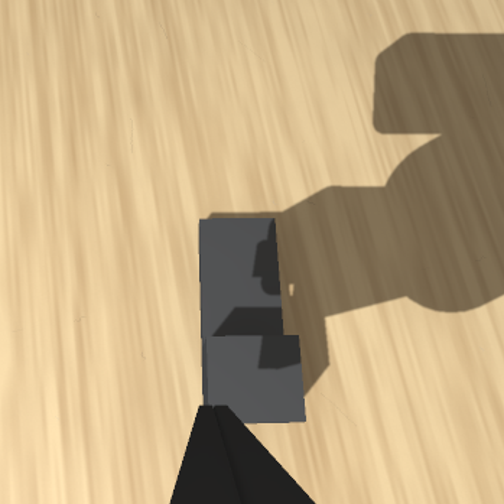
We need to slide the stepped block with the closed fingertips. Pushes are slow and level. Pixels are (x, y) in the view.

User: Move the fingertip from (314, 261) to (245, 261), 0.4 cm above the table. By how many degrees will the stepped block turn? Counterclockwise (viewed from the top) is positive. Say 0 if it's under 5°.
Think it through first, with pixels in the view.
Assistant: In the view, it goes mostly left.
The center of mass is at (244, 342). Projected to the push's height, it's at (241, 345).
The push's line passes above the center of mass.
Pushing left, above the center of mass, turns it counterclockwise.
Answer: 20
